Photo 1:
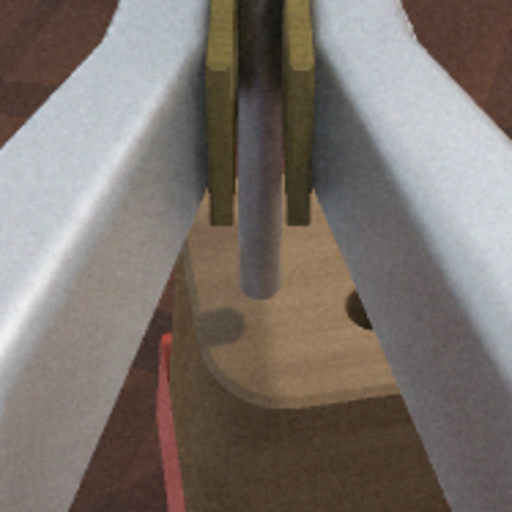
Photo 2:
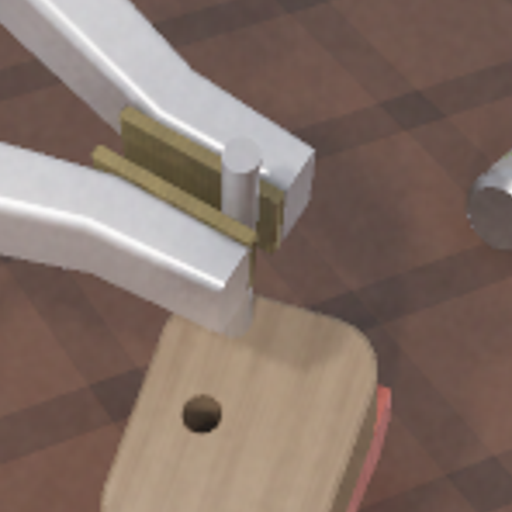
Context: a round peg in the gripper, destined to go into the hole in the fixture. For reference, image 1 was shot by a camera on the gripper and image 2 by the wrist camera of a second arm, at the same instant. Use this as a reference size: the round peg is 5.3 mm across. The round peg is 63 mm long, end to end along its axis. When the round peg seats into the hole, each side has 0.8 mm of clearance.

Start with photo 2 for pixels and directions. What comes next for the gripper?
Tilt the round peg's tail end 6 degrees to the left, pivoting on its leading end. Move the round peg 10.0 mm to the left and 12.0 mm toward the viewer. Then guide it straight in.
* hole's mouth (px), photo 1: (371, 306)
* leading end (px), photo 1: (260, 283)
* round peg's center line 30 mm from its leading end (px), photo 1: (260, 89)
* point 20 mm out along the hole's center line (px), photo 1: (393, 195)
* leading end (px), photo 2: (234, 323)
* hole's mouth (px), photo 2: (201, 413)
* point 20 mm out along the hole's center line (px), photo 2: (189, 381)
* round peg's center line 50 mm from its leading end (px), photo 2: (239, 197)
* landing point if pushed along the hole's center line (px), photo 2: (237, 333)
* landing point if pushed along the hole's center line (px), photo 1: (256, 314)

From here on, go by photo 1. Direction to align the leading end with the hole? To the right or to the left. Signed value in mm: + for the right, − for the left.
14.8

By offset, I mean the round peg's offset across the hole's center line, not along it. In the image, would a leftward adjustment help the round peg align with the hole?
No
